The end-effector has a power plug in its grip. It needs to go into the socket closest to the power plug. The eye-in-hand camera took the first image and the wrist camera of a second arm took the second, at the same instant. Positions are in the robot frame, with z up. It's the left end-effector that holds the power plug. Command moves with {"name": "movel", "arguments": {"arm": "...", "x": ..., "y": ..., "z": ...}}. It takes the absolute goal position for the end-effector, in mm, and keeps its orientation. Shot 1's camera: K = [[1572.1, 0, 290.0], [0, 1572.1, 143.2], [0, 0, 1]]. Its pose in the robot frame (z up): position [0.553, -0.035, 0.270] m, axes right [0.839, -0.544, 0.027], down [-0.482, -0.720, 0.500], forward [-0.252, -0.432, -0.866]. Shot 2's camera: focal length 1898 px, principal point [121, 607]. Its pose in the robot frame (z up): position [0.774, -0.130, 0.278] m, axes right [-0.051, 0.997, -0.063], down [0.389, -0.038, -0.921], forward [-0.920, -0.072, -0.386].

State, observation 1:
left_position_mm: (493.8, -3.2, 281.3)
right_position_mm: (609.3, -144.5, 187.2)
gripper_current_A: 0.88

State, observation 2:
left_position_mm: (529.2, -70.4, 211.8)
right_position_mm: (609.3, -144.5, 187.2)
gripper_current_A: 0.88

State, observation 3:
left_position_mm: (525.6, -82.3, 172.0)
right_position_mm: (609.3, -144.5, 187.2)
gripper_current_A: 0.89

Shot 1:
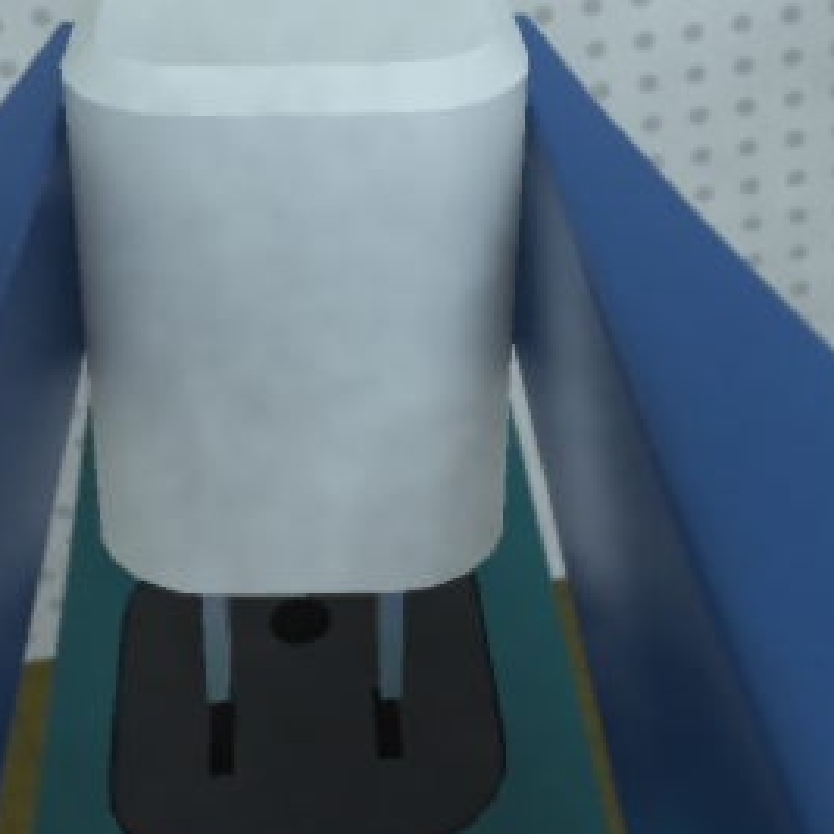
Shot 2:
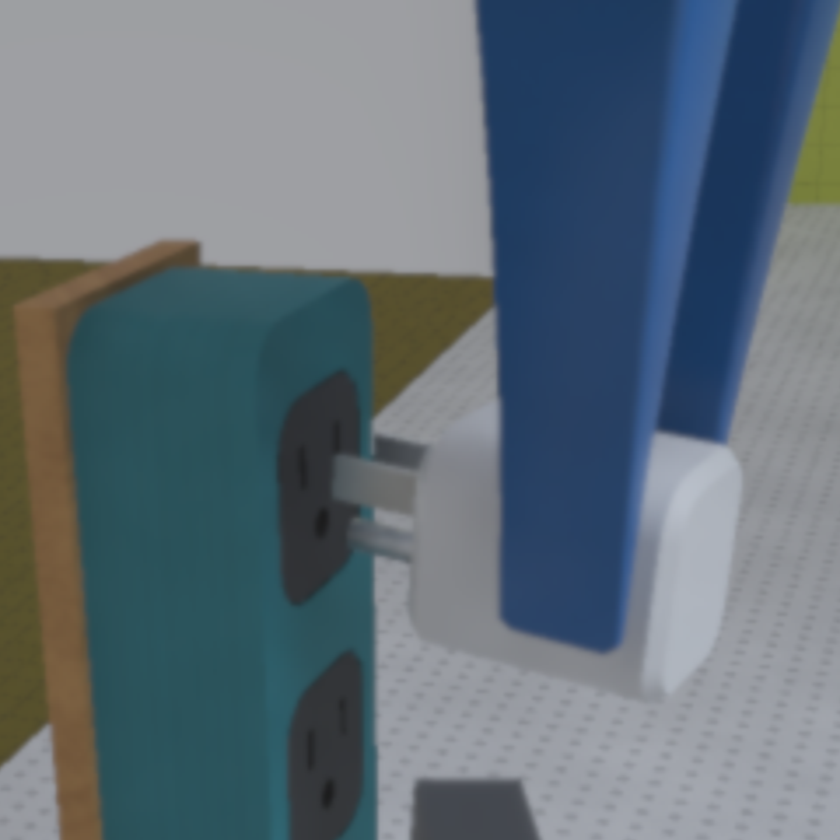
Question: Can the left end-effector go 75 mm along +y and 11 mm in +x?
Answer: {"name": "movel", "arguments": {"arm": "left", "x": 536.6, "y": -7.3, "z": 172.0}}
